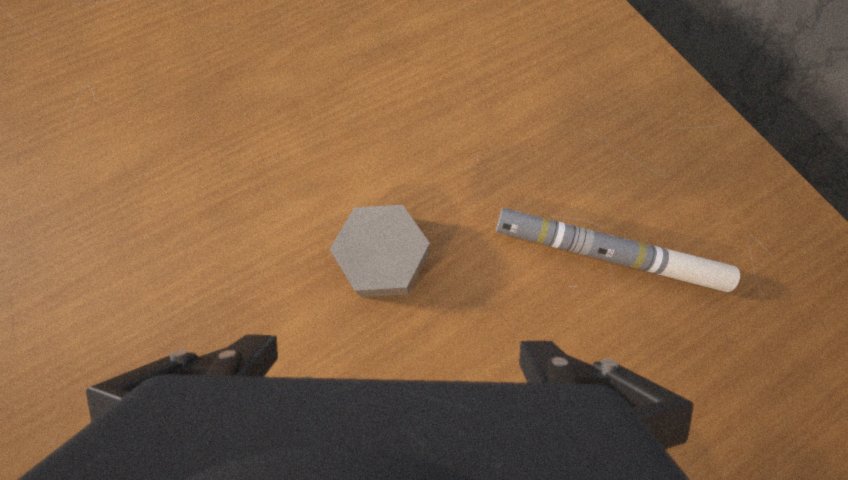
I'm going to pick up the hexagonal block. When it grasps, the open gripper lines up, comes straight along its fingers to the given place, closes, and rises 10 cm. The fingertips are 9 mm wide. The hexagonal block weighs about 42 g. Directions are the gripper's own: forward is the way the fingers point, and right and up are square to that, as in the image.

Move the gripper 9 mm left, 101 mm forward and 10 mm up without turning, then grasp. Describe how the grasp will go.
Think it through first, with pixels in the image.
Open fingertips: (325, 254) and (468, 257)
Their height above the table: 9 mm
Way in: clear.
The fingers overlap it by 17 mm from their tips.
Width at the pads: 56 mm
Once gripped, the pads press on it about 10° from head-on.
Weight: about 42 g
Center of mass: (381, 251)
The pads can hold that.
Answer: It's held firmly, and lifts cleanly.

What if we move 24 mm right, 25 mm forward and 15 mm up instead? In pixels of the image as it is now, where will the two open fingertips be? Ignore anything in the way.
(355, 287) and (565, 291)

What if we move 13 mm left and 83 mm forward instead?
(310, 278) and (463, 281)

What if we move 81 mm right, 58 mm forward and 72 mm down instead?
(475, 423) and (637, 426)

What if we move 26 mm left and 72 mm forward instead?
(280, 283) and (441, 286)
